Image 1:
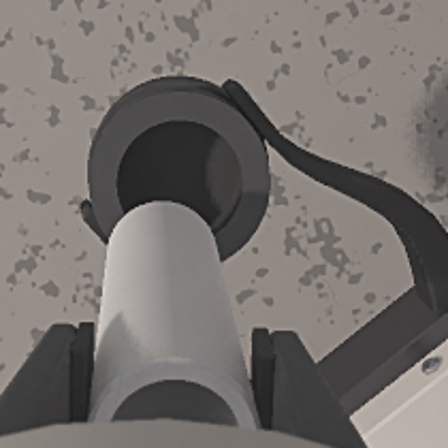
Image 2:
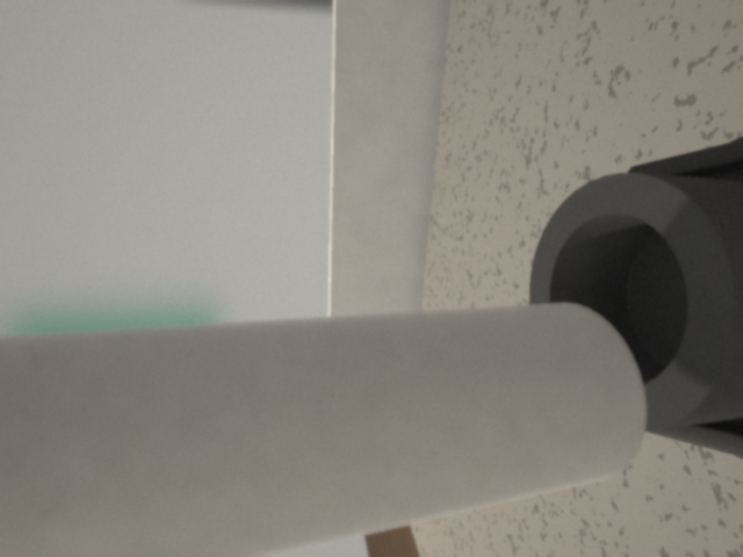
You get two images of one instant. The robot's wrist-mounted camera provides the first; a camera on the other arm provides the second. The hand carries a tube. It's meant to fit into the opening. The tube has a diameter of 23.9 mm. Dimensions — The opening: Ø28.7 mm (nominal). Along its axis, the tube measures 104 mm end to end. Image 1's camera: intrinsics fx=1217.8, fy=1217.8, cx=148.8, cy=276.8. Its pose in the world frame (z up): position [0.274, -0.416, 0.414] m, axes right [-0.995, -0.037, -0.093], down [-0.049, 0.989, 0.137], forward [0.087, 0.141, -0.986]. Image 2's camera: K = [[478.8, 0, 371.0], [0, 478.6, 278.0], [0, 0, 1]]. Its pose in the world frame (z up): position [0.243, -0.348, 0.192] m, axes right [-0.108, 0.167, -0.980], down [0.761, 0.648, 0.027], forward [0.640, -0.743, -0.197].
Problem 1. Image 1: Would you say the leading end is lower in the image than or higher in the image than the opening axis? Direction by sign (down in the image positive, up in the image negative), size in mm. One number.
+13.6
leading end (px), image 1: (162, 255)
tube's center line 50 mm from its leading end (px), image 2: (186, 441)
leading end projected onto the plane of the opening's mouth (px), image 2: (650, 380)

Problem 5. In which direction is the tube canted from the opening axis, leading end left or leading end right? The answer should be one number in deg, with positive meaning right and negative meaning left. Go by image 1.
-1

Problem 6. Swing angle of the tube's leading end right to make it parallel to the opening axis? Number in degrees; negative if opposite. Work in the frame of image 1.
+1
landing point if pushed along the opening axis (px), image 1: (161, 242)
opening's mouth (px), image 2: (606, 300)

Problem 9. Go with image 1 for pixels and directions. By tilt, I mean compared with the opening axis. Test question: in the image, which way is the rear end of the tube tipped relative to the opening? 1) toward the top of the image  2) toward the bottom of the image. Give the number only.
2
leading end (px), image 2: (570, 388)
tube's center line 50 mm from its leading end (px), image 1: (166, 323)
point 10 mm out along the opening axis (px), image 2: (556, 302)
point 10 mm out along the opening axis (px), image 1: (180, 190)
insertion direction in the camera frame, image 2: [0.95, -0.01, 0.31]
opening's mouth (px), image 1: (179, 183)

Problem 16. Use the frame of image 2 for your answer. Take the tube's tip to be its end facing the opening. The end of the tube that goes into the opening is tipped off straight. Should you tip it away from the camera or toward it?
toward

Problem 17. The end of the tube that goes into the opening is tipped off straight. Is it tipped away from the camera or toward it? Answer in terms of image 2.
away

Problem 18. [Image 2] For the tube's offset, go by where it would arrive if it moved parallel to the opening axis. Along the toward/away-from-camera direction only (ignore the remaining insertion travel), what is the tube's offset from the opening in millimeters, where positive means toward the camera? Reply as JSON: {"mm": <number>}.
{"mm": 6.2}
